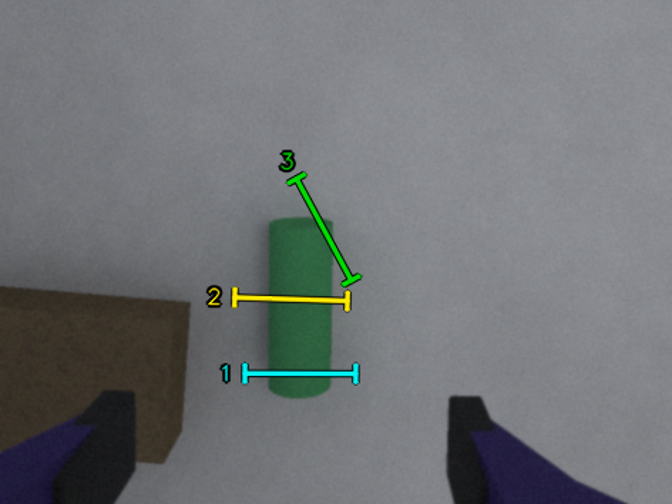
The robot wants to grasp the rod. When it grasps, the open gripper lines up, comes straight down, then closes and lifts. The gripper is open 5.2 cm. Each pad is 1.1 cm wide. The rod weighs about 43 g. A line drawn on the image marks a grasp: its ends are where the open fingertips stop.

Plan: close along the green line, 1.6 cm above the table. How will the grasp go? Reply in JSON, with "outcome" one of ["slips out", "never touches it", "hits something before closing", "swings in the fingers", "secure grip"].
{"outcome": "slips out"}
